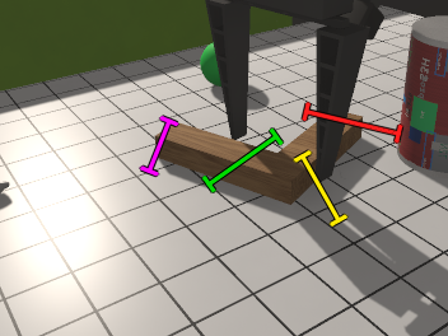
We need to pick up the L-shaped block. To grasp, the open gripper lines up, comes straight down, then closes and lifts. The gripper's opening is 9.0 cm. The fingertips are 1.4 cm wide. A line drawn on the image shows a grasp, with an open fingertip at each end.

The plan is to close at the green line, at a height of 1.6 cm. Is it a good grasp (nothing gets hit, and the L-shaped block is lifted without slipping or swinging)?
Yes.
